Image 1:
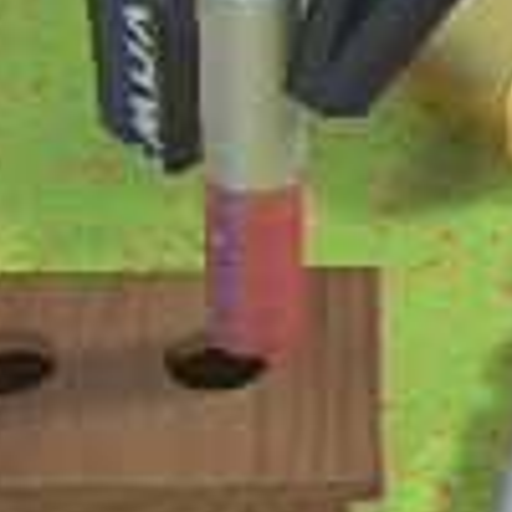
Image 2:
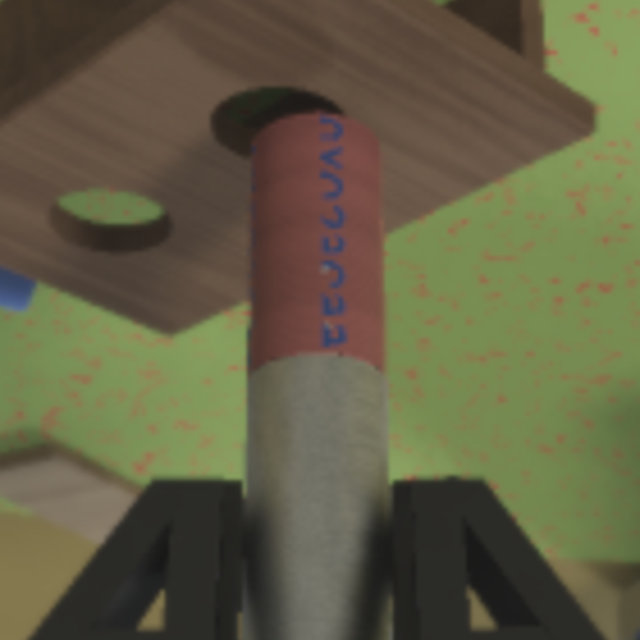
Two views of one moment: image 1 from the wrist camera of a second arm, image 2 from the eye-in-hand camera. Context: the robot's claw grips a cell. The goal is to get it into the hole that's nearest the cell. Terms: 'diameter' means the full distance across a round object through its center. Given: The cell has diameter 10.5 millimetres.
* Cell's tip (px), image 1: [254, 329]
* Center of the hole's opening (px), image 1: [216, 358]
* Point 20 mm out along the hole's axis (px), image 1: [203, 209]
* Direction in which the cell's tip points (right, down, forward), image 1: [-0.02, 0.79, 0.61]
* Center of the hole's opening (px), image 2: [279, 126]
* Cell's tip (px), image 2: [315, 146]
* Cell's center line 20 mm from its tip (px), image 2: [317, 366]
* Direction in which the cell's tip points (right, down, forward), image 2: [0.04, -0.83, 0.56]
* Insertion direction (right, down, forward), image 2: [0.07, -0.85, 0.53]
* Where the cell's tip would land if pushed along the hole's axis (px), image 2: [316, 105]
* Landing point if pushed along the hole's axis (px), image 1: [256, 358]
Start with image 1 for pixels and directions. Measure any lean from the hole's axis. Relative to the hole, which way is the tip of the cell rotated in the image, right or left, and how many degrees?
Left, 3 degrees
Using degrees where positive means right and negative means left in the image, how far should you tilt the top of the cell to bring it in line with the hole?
-3°
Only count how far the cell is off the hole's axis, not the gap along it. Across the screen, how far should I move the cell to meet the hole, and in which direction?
4.4 mm to the left
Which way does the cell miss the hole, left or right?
right
